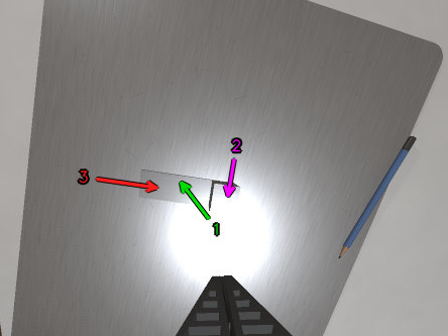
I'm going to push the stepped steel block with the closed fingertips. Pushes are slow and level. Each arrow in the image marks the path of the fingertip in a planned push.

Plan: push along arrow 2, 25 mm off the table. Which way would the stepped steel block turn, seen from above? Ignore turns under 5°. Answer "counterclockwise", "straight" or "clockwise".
clockwise

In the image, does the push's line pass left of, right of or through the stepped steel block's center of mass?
Right of it

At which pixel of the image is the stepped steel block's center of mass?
(204, 193)

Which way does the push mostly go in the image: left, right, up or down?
down

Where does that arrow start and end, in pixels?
From (234, 159) to (228, 195)
